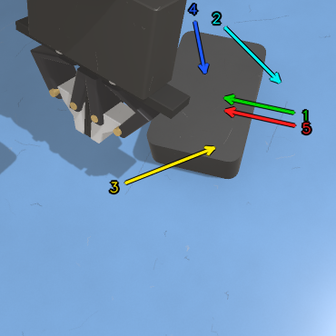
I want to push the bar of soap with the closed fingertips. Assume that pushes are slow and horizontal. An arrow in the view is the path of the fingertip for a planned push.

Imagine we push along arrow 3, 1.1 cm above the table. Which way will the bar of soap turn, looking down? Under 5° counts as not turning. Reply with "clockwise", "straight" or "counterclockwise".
counterclockwise
